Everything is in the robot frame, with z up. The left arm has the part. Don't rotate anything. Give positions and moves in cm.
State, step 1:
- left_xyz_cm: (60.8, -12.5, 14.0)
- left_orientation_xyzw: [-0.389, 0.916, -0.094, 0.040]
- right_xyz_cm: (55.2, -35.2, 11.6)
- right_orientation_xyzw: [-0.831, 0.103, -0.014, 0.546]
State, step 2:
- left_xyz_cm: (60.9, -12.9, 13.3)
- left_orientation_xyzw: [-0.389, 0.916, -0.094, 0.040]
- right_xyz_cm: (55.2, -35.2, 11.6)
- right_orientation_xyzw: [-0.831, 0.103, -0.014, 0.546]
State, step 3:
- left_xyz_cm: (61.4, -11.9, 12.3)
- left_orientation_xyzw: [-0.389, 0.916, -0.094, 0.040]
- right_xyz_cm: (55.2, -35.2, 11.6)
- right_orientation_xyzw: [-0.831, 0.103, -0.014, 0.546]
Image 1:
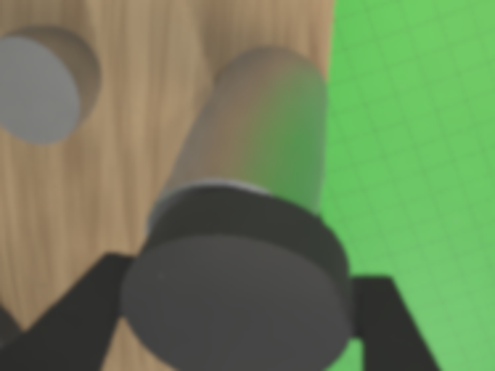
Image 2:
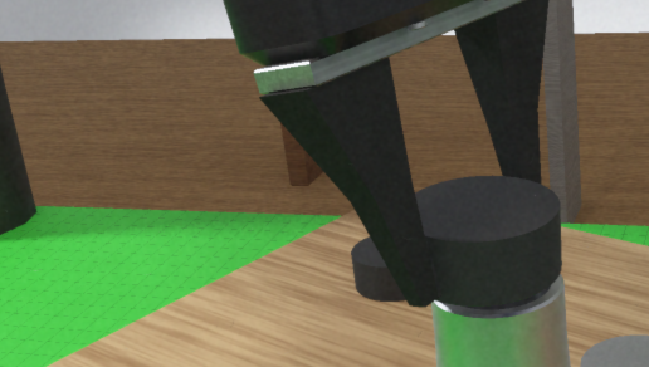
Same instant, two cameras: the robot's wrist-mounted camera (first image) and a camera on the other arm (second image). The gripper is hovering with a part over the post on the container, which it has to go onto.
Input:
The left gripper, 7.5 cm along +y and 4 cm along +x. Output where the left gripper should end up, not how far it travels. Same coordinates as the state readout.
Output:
(65.4, -4.4, 12.3)
